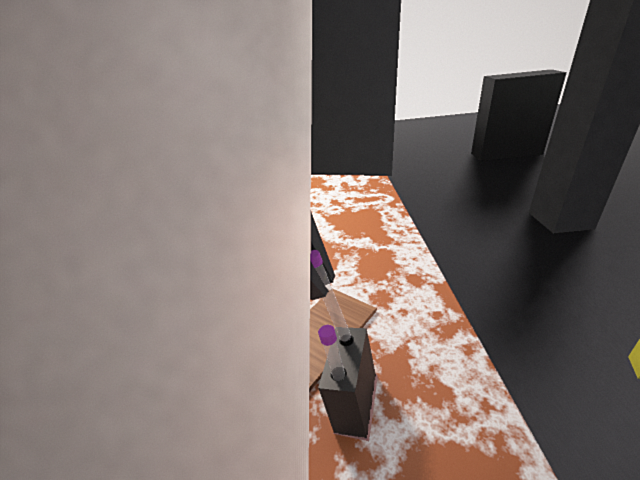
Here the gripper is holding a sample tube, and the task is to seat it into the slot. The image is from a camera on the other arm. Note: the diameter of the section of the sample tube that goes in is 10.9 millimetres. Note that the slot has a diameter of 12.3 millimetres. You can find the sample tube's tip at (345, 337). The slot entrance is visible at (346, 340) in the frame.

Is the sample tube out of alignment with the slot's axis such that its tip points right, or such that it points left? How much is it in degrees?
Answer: right, 7°

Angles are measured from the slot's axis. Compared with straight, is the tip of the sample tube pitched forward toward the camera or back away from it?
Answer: The tip is pitched forward toward the camera.

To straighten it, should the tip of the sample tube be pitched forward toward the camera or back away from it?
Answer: The tip should be pitched back away from the camera.

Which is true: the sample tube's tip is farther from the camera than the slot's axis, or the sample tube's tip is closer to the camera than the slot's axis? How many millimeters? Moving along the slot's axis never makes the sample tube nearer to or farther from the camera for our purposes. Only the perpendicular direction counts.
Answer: 0 mm

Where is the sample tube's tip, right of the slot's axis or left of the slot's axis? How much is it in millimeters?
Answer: 0 mm

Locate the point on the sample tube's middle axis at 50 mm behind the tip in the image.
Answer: (328, 296)

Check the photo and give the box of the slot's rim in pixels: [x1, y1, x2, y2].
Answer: [340, 335, 353, 345]

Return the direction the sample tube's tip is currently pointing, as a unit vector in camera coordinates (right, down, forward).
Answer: [0.33, 0.83, 0.44]

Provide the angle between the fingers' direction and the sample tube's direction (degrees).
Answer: 16°

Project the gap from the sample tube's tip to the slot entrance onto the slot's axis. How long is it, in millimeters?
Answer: 5 mm

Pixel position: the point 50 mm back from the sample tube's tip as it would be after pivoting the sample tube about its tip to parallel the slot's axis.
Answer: (335, 296)
